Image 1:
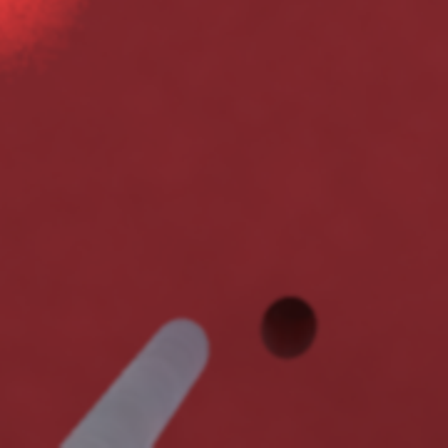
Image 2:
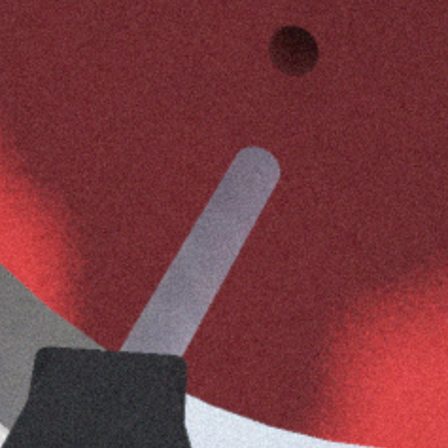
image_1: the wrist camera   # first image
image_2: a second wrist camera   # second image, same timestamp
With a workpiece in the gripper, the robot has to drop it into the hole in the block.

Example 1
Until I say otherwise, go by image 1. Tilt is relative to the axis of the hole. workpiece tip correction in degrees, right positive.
-4
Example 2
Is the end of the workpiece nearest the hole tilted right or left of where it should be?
right
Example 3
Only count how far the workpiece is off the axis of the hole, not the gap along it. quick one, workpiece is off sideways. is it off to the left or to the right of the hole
to the left
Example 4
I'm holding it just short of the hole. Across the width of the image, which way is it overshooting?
To the left.
